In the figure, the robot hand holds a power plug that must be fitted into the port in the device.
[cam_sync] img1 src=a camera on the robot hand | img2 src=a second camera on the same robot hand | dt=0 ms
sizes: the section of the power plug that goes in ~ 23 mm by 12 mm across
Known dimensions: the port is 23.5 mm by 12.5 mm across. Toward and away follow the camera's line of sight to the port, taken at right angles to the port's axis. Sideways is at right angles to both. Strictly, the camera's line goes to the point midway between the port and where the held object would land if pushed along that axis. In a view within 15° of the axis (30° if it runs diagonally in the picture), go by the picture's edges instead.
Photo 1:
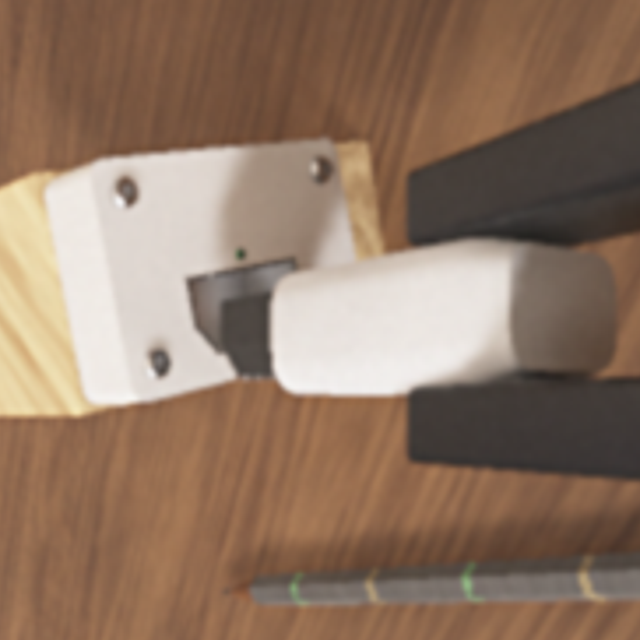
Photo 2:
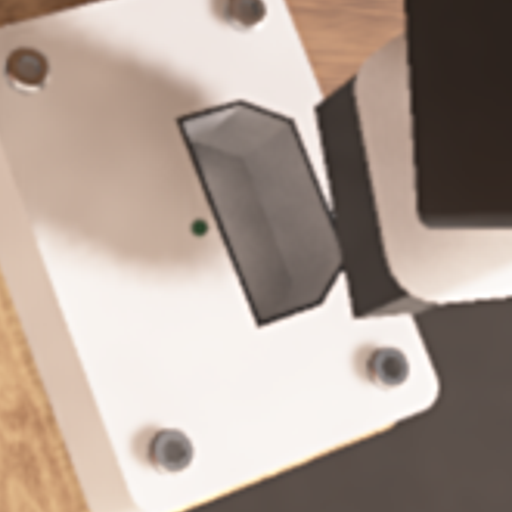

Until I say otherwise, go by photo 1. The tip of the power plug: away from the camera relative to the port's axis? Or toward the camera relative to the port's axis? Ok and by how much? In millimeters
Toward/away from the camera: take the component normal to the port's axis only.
Toward, 5 mm
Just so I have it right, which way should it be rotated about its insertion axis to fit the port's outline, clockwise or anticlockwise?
Anticlockwise
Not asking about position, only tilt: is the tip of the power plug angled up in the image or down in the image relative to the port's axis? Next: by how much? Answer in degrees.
0°
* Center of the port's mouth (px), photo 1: (248, 306)
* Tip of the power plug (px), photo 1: (275, 342)
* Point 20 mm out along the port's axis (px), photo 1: (330, 294)
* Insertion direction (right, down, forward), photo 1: [-0.56, 0.01, 0.83]
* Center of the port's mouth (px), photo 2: (269, 205)
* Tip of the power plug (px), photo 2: (382, 208)
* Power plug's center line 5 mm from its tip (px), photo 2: (405, 195)
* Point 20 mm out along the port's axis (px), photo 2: (350, 151)
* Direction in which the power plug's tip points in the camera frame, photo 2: [-0.30, 0.25, 0.92]
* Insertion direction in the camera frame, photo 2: [-0.31, 0.25, 0.92]
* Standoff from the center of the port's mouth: 12 mm
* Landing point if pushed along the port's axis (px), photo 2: (333, 236)
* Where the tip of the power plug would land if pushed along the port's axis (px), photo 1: (230, 347)
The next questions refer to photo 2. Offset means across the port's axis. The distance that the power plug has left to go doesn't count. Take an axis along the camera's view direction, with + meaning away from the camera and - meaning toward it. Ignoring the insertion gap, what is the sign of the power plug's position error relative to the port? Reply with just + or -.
+
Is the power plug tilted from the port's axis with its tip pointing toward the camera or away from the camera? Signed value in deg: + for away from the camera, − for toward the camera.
0
